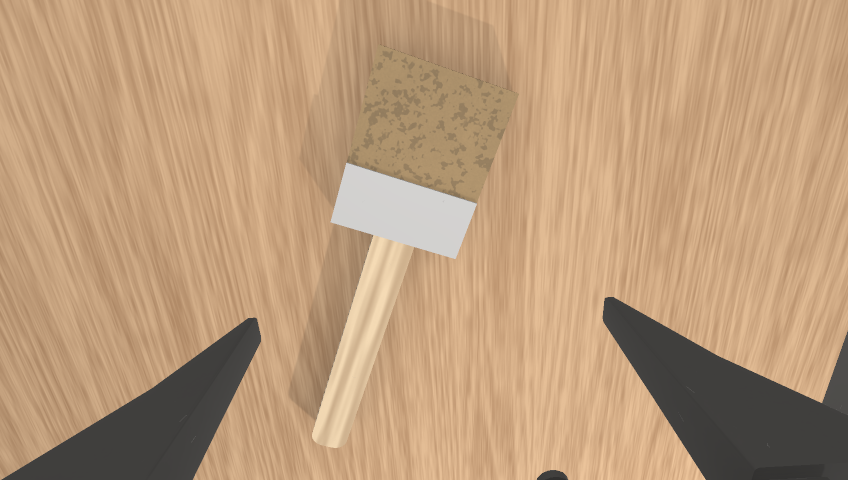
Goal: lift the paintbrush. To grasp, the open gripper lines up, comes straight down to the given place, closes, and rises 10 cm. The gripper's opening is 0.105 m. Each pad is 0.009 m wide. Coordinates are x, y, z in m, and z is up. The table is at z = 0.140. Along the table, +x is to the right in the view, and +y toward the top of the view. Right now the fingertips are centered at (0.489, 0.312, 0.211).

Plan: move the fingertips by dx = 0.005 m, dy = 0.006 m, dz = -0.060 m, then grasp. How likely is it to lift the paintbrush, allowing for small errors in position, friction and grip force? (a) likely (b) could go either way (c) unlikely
b
